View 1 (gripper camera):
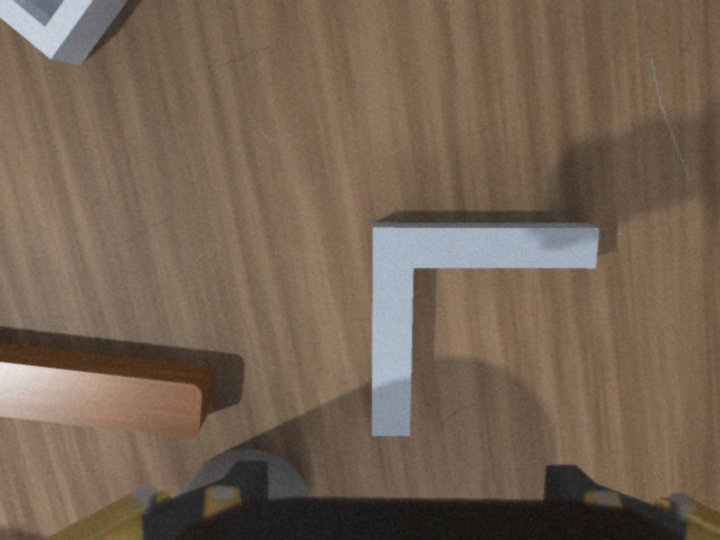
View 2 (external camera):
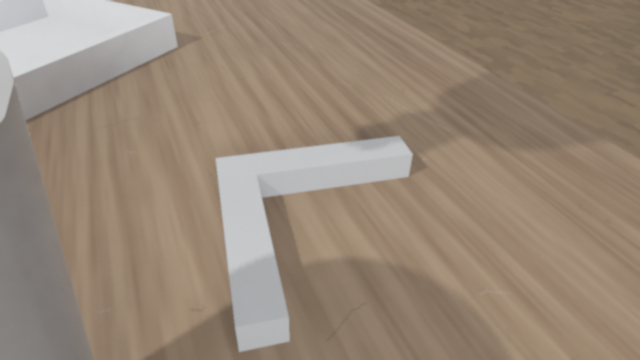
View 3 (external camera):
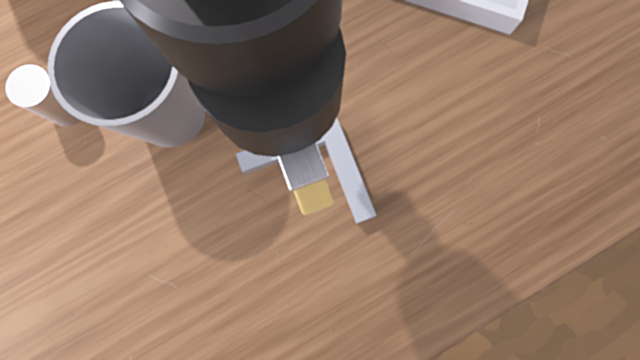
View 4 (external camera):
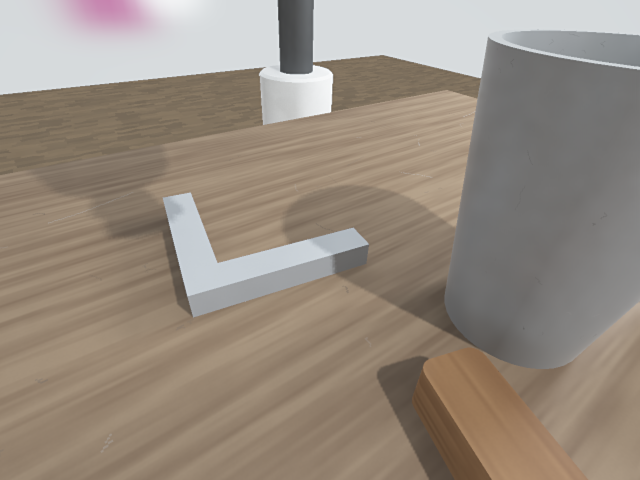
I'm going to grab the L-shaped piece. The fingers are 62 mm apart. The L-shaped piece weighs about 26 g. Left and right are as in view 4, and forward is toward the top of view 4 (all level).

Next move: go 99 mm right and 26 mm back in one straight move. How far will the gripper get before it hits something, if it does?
All the way
